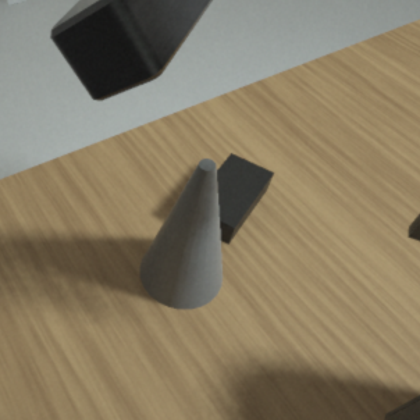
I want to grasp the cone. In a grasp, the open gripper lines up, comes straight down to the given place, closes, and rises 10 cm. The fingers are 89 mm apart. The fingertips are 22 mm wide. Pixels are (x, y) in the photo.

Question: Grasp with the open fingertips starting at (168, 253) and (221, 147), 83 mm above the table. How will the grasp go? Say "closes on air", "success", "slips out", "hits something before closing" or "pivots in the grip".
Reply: success
